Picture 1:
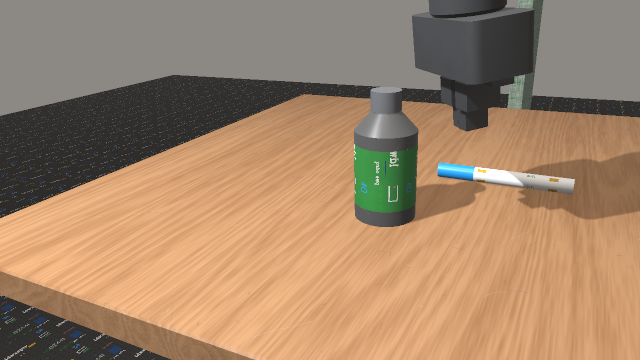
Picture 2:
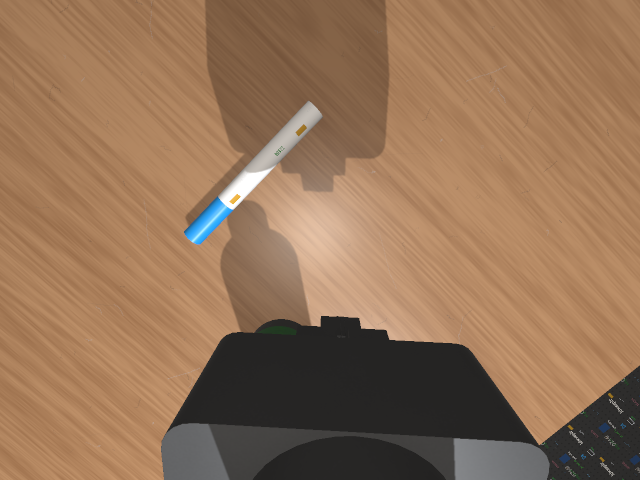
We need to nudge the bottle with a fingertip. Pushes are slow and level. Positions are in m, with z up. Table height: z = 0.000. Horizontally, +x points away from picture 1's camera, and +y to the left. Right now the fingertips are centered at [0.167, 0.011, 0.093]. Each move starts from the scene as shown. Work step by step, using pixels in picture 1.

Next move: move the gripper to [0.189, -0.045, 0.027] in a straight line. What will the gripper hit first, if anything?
Path of the gripper's tip: [470, 126] to [517, 185]
Height above the table: 0.093 m to 0.027 m
Nothing is in the way.
Answer: Nothing

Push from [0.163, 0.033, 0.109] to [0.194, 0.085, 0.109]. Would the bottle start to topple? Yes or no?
Center of mass: [385, 165]
Path: [446, 110] to [381, 104]
The push is 0.109 m up, and the edge of the base is 0.029 m past the center of mass.
Tipping takes table friction over about 0.3, and most tables have more.
Answer: Yes

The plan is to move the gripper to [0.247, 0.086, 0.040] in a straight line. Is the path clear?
Path of the gripper's tip: [470, 126] to [374, 157]
Height above the table: 0.093 m to 0.040 m
After 0.040 m, the body of the gripper hits the bottle at [394, 87].
Answer: No.
